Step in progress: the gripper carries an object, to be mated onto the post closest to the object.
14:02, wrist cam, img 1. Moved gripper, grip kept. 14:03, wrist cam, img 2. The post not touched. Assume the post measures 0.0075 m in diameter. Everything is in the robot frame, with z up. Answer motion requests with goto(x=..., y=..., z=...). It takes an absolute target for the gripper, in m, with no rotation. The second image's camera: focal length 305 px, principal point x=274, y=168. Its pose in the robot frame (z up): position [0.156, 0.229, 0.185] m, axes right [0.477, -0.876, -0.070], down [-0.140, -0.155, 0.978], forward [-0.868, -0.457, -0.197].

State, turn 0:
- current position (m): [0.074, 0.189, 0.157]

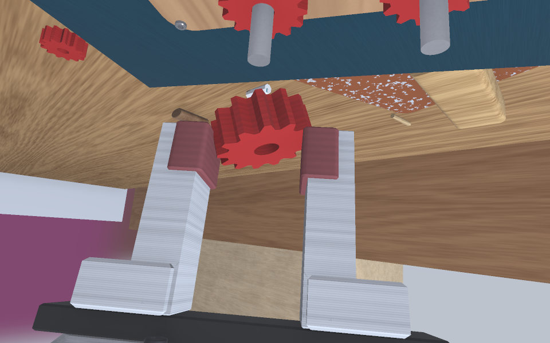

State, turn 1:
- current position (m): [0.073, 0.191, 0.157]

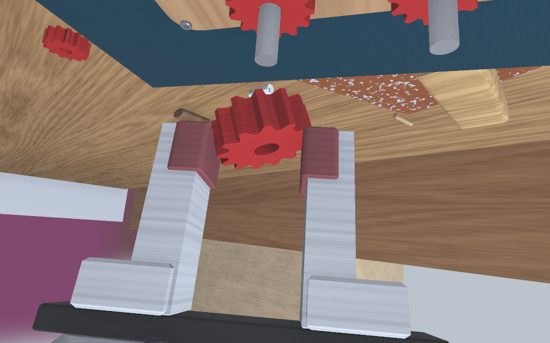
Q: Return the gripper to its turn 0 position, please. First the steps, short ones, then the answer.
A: Now at [0.073, 0.191, 0.157]
Move by [0.001, -0.002, 0.000]
x: 0.073 + 0.001 = 0.074
y: 0.191 - 0.002 = 0.189
z: 0.157 + 0.000 = 0.157
=> goto(x=0.074, y=0.189, z=0.157)
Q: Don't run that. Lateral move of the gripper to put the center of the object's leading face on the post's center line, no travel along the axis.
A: goto(x=0.074, y=0.190, z=0.157)
